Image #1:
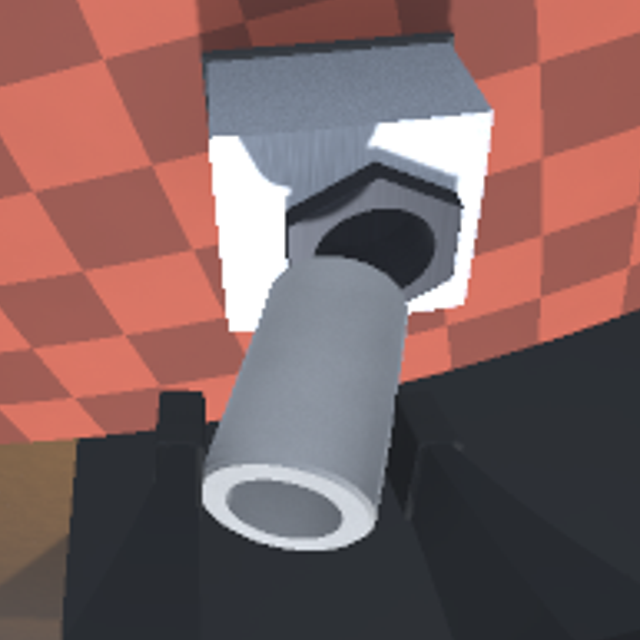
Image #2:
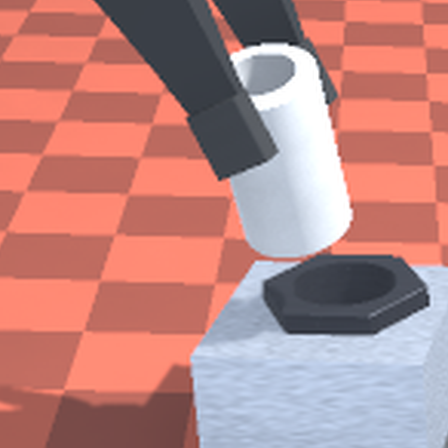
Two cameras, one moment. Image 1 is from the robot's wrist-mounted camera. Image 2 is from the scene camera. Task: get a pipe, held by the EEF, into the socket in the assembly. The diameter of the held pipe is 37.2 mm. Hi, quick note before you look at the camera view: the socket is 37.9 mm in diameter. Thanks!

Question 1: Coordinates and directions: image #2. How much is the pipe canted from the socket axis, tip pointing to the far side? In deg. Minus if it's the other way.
16
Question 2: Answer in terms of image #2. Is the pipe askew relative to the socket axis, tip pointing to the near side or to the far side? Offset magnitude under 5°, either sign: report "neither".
far side
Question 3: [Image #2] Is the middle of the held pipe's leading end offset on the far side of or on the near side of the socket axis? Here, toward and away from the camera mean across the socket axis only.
near side
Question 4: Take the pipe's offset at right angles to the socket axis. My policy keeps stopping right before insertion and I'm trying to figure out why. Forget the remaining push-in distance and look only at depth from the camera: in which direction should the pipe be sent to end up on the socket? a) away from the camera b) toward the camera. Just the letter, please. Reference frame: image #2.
a
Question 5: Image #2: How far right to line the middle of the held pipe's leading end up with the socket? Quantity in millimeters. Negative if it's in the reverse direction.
14.3
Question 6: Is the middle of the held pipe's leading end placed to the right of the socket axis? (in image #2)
no
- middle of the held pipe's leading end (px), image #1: [337, 310]
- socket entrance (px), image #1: [375, 256]
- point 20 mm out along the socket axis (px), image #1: [388, 303]
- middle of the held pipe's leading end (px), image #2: [298, 222]
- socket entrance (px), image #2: [344, 283]
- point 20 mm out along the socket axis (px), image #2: [340, 231]
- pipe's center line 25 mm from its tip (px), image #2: [283, 165]
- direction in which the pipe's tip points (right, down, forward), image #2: [0.16, 0.79, 0.58]
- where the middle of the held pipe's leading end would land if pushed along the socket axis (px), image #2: [304, 301]
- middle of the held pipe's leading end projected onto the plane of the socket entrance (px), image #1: [322, 236]
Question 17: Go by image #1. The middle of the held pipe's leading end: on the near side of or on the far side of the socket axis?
near side
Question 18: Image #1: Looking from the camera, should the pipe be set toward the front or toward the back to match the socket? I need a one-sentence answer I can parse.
It should be set toward the back.
